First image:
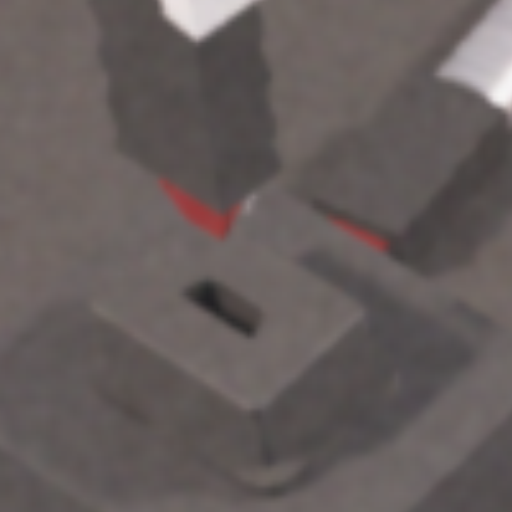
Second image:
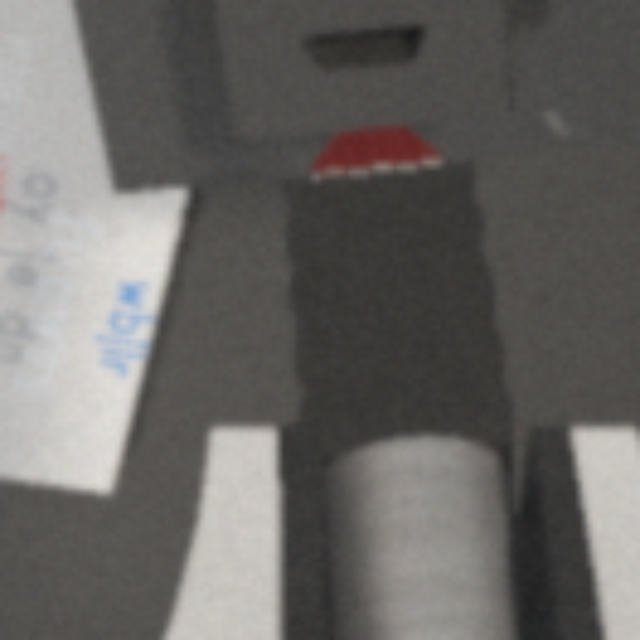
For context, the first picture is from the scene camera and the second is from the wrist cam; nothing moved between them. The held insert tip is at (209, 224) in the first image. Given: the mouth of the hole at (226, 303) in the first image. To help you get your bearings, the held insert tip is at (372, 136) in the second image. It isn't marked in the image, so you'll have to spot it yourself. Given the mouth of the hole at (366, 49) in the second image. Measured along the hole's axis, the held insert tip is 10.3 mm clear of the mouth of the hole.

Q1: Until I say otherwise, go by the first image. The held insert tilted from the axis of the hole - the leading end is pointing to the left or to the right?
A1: Left

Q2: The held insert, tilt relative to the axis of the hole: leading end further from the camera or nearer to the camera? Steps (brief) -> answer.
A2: If it were straight, the held insert would be seen about 44° from end-on
It's seen about 47° from end-on
Its tail end leans 47 - 44 = 3° further from the camera, so its leading end points nearer to the camera
=> Nearer

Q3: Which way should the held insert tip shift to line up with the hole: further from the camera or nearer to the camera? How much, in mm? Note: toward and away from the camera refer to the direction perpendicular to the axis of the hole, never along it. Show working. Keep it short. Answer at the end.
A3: The first image: leading end at (209, 224), hole at (226, 303)
The second image: leading end at (372, 136), hole at (366, 49)
Let g be the gap along the axis, d the offset away from the first image's camera, and s the offset to the right in the first image
s ≈ 0.1 mm
In the first image it looks 6.9 mm out along the axis: 0.67 g + 0.74 d = 6.9
In the second image it looks -0.1 mm across the axis (right is positive): 0.81 d - 0.59 s = -0.1
Solving: g = 10.4 mm, d = -0.1 mm
=> Further, 0.1 mm

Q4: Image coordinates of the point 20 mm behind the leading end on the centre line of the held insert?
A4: (180, 42)

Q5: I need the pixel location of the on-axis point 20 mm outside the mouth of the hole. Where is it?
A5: (191, 143)

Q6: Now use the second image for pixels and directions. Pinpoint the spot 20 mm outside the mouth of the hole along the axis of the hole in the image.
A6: (380, 228)

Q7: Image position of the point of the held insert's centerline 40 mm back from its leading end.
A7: (425, 616)

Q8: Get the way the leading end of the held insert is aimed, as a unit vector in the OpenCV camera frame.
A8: [-0.04, -0.77, 0.64]

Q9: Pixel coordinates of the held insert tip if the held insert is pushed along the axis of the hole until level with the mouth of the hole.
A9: (365, 50)

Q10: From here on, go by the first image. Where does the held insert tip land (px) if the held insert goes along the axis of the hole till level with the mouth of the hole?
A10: (227, 304)

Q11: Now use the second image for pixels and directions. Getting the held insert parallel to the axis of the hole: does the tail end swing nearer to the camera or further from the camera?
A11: Nearer
